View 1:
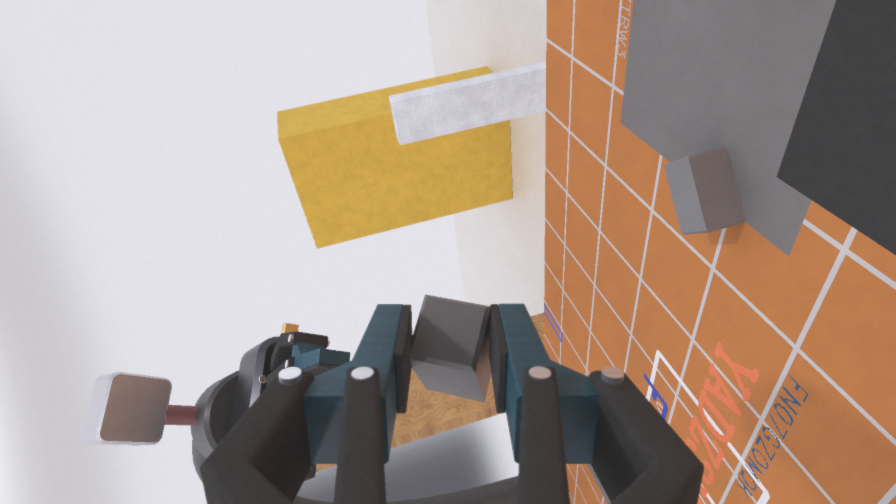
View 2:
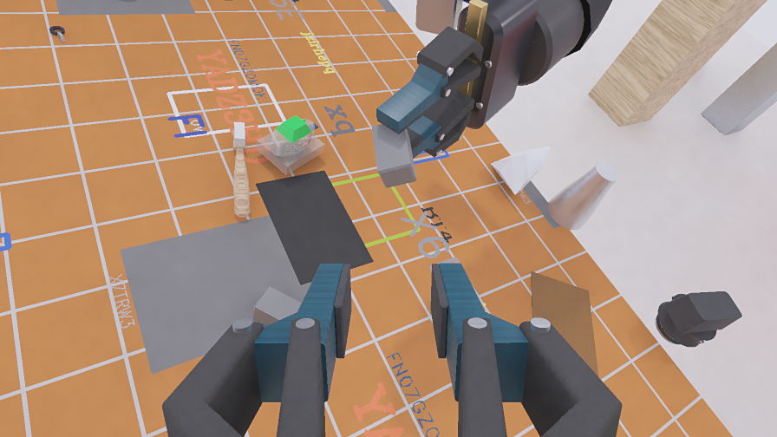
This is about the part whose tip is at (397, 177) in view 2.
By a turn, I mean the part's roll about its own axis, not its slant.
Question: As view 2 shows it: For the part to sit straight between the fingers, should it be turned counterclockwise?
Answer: no

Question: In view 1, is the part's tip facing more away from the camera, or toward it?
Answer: away
